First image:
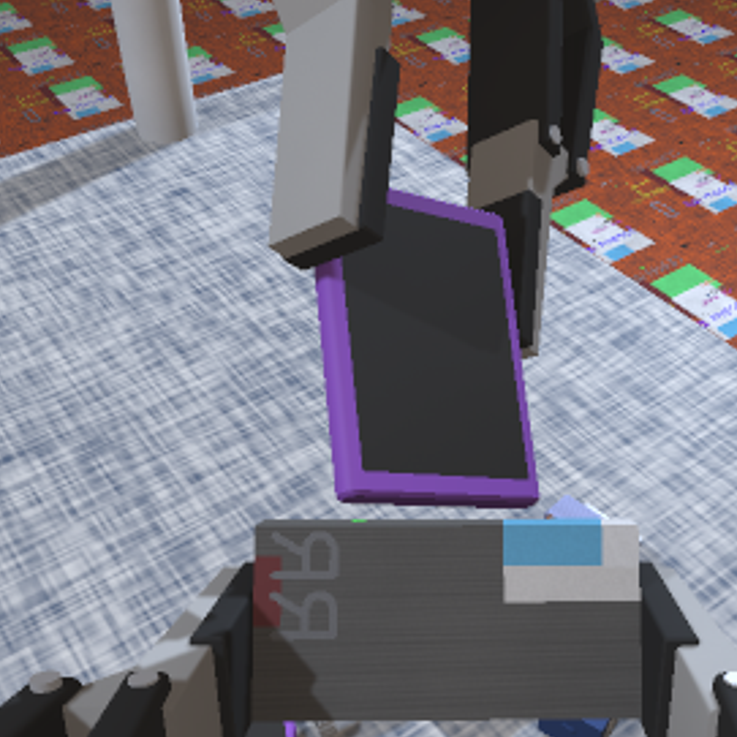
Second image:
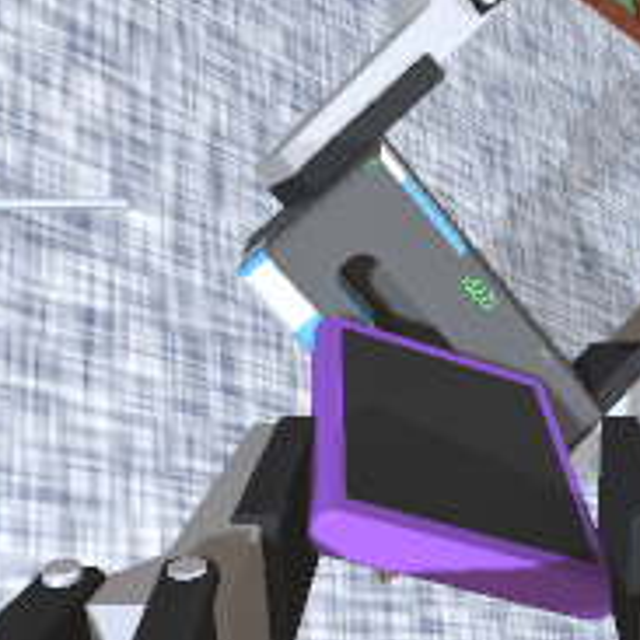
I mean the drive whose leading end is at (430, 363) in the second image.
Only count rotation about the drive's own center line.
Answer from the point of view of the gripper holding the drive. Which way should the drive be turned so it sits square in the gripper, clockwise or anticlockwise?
anticlockwise
